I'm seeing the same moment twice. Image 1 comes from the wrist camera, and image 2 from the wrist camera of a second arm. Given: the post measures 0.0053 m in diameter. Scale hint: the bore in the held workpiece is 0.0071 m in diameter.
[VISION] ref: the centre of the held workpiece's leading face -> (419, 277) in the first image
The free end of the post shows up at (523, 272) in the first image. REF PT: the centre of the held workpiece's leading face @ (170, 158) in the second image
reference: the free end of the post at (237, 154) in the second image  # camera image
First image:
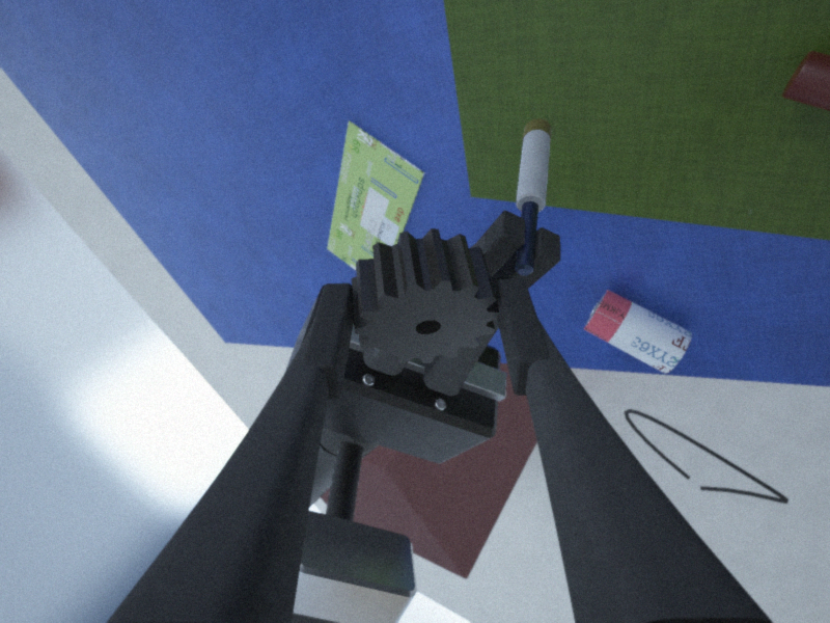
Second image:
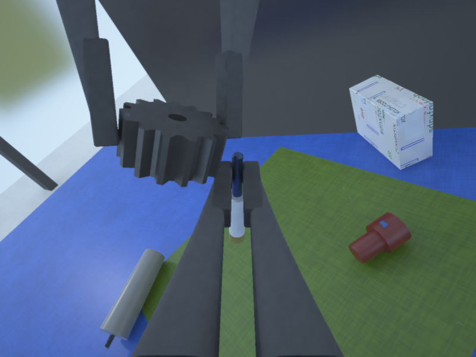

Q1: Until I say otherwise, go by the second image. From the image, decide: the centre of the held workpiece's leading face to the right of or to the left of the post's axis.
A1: left
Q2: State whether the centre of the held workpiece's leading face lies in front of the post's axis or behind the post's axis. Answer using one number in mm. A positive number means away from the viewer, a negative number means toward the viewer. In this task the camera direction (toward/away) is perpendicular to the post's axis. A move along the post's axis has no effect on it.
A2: -8.8
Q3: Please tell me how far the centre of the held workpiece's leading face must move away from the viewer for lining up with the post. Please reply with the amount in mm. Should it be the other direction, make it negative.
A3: 8.8
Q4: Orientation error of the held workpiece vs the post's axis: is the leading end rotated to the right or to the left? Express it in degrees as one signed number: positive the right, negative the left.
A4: -16
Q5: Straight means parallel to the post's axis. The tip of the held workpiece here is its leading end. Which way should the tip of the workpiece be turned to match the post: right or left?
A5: Right
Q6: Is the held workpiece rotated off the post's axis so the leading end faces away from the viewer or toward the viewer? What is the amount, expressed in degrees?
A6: toward, 11 degrees
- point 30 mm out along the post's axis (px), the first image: (514, 365)
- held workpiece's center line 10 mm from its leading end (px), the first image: (424, 304)
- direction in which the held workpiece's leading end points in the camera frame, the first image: [-0.13, -0.80, 0.59]
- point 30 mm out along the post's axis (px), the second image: (237, 91)
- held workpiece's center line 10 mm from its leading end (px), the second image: (174, 136)
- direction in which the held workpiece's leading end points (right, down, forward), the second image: [-0.26, 0.85, 0.46]
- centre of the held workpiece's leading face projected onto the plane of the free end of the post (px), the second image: (173, 172)
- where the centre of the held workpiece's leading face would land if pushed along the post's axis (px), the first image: (424, 258)
